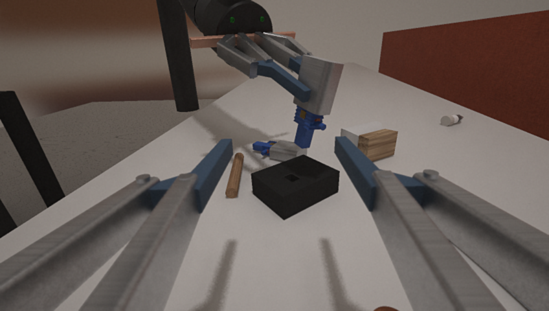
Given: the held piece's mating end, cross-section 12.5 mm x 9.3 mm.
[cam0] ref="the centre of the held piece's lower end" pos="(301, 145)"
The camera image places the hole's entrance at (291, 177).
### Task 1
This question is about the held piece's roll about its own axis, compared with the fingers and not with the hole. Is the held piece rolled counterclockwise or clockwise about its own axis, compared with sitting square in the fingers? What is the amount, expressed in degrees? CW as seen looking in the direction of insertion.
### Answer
Hard to tell from this view: probably between 19° clockwise and 14° counterclockwise. I'd look again from closer, or from another side.
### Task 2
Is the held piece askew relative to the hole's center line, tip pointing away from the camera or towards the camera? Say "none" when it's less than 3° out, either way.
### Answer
none
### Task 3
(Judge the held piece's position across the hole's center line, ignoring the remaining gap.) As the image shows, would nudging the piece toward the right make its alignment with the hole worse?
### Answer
Yes
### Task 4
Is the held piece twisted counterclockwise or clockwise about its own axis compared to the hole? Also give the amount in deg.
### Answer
Unclear from this view: somewhere between 20° clockwise and 13° counterclockwise. A closer look or another angle would help.
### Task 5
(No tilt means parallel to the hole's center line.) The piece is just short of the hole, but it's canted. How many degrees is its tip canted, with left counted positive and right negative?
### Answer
+13°
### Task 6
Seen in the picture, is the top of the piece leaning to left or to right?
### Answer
right
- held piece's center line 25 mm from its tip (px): (308, 118)
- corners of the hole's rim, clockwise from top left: (283, 176), (291, 173), (300, 178), (292, 181)
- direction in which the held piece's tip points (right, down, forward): [-0.17, 0.88, 0.44]
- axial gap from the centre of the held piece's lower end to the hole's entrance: 30.7 mm
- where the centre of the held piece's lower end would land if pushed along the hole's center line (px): (301, 176)
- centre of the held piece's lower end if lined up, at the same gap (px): (291, 146)
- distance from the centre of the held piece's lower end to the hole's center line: 9.4 mm
